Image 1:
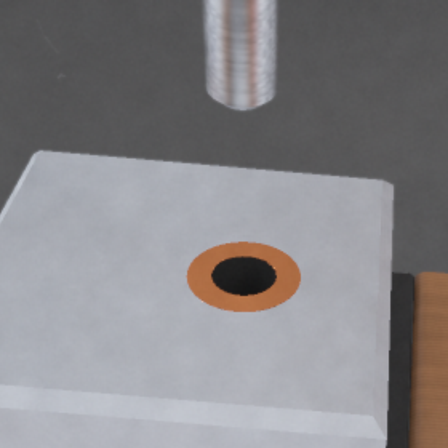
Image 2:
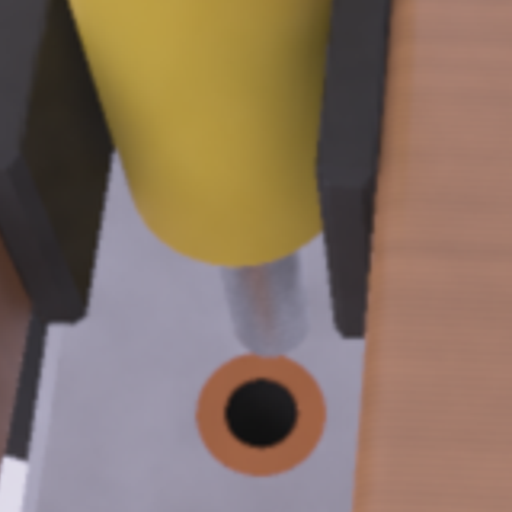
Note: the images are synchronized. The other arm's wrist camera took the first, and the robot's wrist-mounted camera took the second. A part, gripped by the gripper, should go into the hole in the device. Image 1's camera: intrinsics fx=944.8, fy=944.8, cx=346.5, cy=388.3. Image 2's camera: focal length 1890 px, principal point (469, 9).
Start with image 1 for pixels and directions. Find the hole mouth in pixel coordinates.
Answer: (244, 275)
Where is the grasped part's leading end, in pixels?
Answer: (242, 95)
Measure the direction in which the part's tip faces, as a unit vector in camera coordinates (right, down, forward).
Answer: [-0.08, 0.62, 0.78]
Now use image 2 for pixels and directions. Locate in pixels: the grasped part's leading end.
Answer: (272, 324)
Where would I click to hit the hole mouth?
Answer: (261, 413)
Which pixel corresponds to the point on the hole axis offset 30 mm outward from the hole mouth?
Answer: (295, 167)
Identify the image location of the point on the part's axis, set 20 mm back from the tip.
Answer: (237, 140)
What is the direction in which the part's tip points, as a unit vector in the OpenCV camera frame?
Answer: [-0.01, 0.53, 0.85]
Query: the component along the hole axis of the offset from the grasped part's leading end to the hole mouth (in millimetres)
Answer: 12.7
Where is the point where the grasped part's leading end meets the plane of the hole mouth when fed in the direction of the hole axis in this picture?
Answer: (260, 413)
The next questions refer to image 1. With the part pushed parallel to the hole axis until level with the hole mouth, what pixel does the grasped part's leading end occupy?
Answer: (244, 276)
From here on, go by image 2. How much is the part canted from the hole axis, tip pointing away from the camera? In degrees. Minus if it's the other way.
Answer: +1
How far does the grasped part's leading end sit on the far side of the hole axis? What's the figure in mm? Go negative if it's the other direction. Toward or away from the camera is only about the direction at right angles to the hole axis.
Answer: 0.0
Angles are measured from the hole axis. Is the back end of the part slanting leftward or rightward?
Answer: It slants leftward.
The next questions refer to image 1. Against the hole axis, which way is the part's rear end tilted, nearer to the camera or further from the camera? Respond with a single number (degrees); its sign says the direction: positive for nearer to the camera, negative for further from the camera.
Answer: +7
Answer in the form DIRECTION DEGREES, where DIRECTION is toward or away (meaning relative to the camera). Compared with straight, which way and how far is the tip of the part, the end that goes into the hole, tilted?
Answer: away 7
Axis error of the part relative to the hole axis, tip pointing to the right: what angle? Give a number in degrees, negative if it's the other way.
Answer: 0
